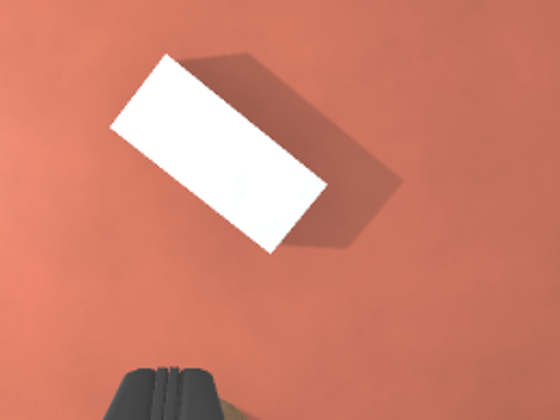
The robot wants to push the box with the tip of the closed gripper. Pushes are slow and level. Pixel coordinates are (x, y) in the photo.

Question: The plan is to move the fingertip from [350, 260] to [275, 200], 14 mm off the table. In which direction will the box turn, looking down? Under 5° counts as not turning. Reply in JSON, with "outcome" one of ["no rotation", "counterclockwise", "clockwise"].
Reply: {"outcome": "no rotation"}

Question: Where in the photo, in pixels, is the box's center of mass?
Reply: [219, 155]

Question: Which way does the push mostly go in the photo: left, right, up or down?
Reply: left
